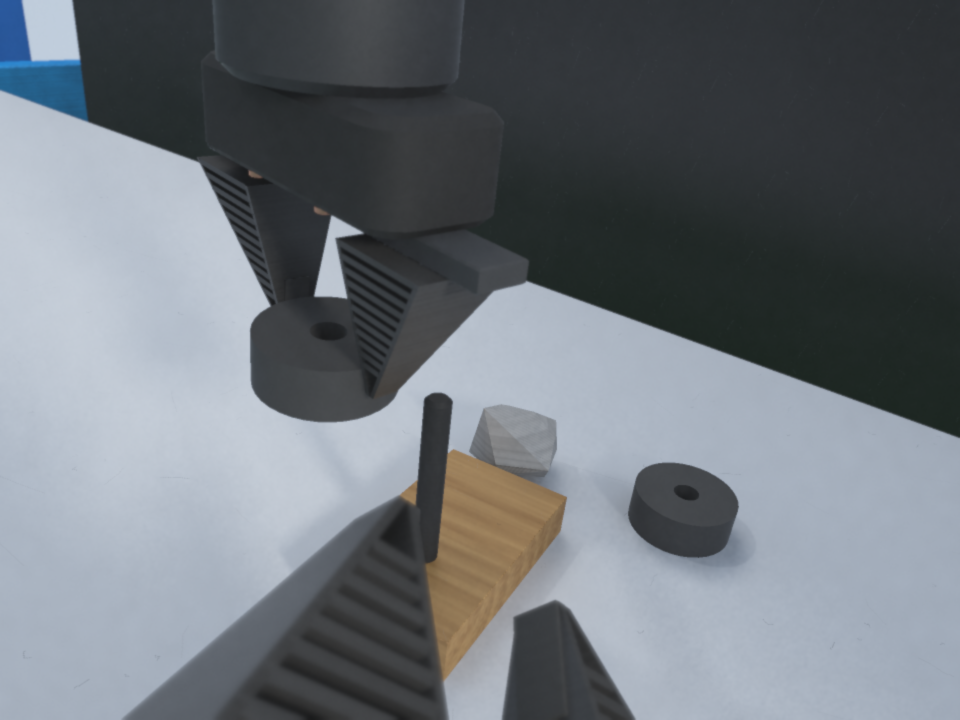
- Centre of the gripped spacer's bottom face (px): [326, 379]
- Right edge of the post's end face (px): [449, 398]
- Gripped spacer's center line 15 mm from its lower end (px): [328, 336]
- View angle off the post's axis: 59°
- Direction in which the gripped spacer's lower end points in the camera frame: [-0.14, 0.85, 0.51]
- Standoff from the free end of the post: 8 mm
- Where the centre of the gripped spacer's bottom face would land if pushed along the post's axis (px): [326, 403]
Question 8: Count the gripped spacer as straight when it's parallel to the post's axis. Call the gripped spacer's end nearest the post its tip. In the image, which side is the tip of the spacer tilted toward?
Left
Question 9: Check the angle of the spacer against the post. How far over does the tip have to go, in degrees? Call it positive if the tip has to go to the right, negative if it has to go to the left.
+2°
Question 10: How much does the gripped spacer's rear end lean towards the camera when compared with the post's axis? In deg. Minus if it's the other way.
3
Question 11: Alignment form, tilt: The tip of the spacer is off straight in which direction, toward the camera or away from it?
The tip is off straight by 3° away from the camera.
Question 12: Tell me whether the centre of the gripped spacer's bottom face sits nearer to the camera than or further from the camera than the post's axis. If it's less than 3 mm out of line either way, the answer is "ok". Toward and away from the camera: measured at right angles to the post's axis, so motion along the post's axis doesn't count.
Nearer
